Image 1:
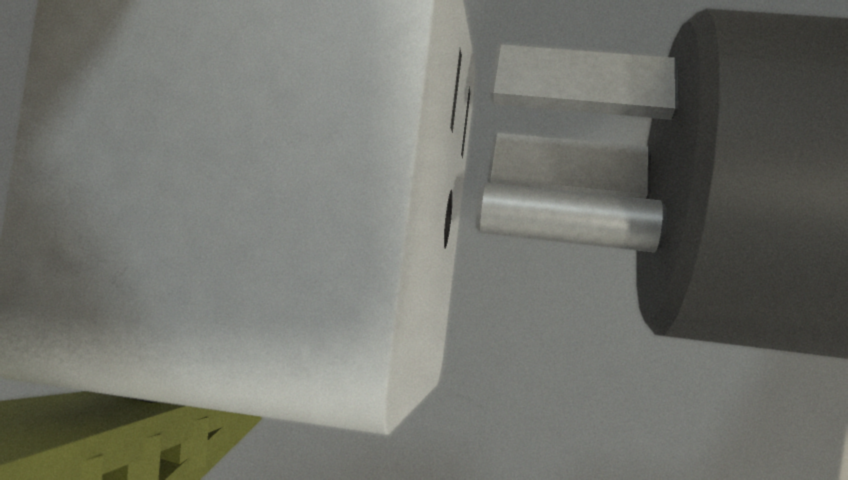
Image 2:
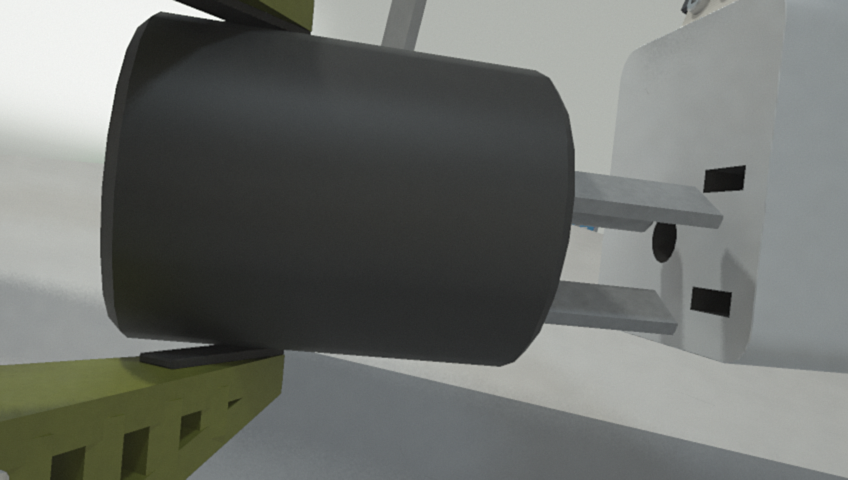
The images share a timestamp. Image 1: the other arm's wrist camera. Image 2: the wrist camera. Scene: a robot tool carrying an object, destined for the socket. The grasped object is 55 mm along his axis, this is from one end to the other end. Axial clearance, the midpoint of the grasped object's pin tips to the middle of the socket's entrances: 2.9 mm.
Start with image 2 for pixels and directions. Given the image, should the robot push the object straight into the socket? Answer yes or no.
No. Turn the object 29 degrees counterclockwise, as seen from its back end. Then push it straight in.
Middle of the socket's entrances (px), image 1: (455, 159)
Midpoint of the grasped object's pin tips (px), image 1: (485, 158)
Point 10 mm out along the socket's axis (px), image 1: (558, 169)
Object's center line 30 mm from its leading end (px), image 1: (810, 190)
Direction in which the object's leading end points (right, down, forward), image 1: [-0.99, -0.11, 0.13]
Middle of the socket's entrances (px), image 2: (690, 239)
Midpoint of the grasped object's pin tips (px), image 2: (668, 237)
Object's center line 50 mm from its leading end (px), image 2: (194, 181)
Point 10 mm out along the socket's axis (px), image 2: (606, 229)
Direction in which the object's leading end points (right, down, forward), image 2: [0.98, 0.11, 0.19]
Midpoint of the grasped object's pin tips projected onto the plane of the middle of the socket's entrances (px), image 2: (692, 240)
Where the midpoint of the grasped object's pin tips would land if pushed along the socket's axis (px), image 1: (455, 155)

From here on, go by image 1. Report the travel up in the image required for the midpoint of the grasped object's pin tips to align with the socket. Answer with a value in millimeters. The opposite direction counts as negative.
-0.4

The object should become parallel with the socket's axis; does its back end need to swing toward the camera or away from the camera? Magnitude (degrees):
0 degrees
